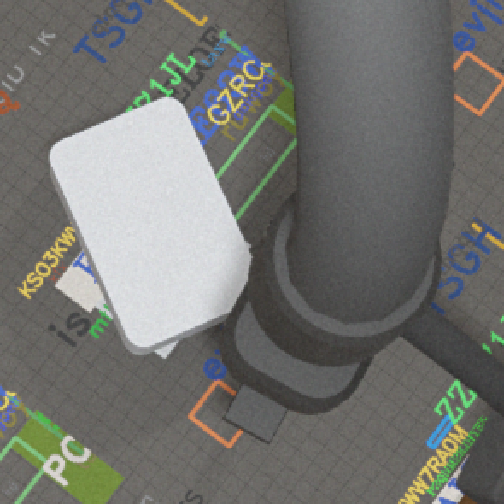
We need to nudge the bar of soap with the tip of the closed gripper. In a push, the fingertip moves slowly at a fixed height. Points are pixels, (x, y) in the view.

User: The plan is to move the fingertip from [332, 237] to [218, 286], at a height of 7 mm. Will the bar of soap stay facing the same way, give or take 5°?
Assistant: No

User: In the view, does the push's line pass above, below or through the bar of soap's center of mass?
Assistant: Below it

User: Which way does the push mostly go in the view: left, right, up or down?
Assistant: left
